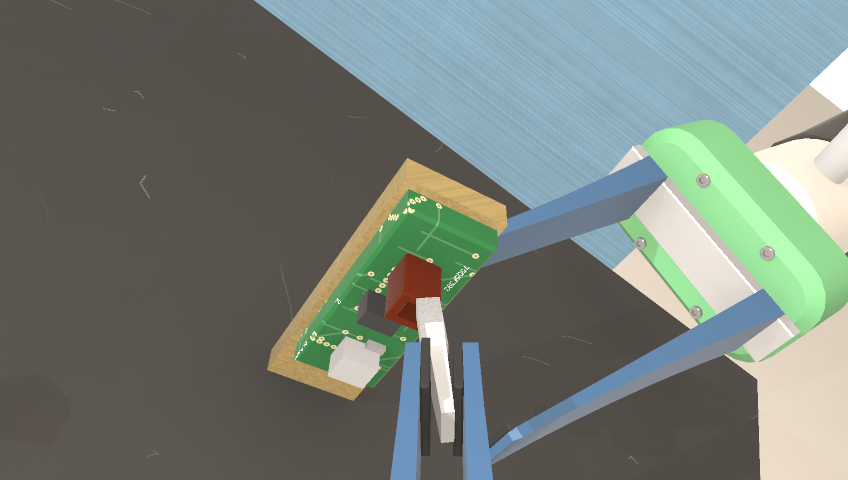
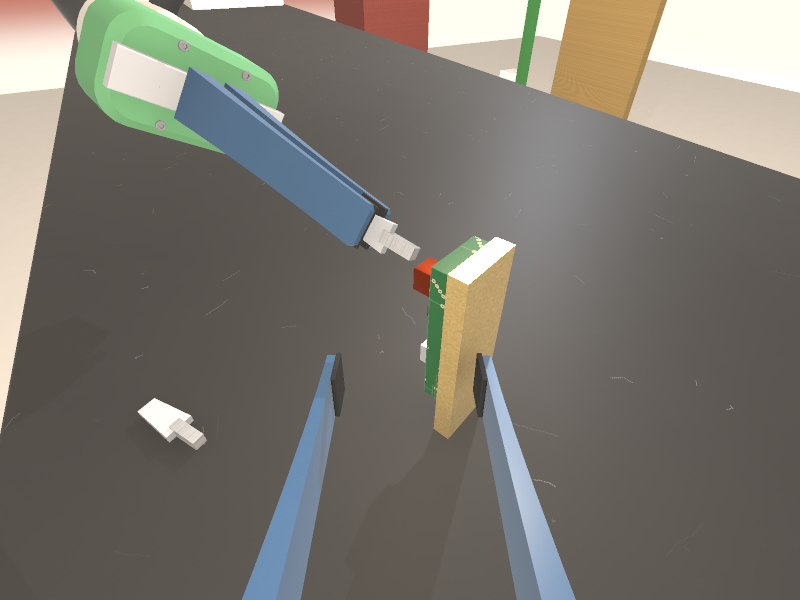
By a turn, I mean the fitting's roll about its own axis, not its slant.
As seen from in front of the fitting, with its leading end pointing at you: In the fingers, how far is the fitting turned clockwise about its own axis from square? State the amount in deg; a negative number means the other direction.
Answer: 0
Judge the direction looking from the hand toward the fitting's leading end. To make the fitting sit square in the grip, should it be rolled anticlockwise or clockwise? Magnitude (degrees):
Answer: 0°
